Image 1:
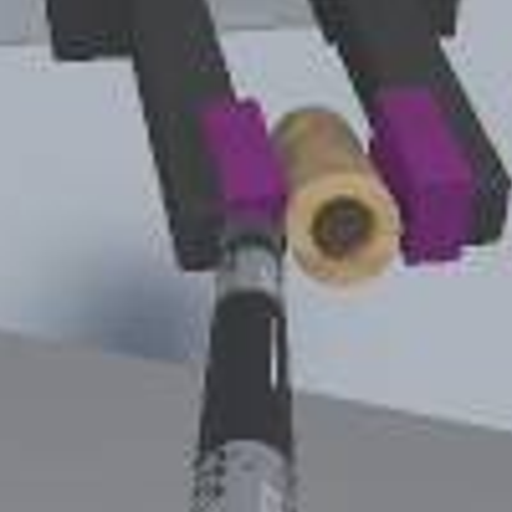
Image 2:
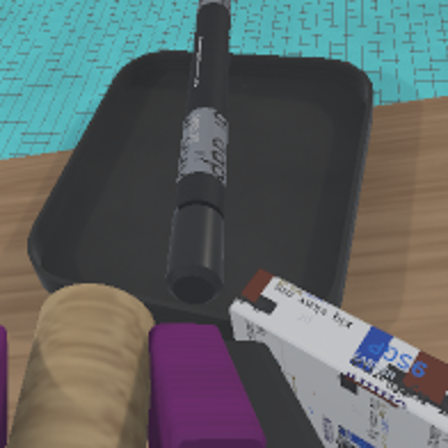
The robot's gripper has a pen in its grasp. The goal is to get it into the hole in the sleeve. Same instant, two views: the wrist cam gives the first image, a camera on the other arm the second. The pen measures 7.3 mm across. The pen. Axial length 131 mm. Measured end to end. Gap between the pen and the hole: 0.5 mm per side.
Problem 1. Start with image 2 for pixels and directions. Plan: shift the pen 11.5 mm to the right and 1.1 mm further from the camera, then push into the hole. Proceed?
No. That move goes the wrong way. Swing the pen's tail end 2.3° to the left, pivoting on its leading end. Move the pen 11.5 mm to the left and 1.1 mm further from the camera. Then guide it straight in.
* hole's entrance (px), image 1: (343, 230)
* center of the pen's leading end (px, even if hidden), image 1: (251, 239)
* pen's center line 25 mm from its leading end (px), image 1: (249, 294)
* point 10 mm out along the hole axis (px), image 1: (351, 251)
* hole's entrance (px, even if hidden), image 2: (97, 321)
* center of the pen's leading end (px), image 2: (193, 290)
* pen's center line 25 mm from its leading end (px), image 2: (202, 167)
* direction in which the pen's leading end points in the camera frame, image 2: [-0.18, 0.56, -0.81]
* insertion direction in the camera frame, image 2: [-0.14, 0.55, -0.82]
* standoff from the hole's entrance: 5.8 mm
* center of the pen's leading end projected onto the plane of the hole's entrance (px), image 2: (192, 327)
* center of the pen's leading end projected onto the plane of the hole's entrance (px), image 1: (249, 227)
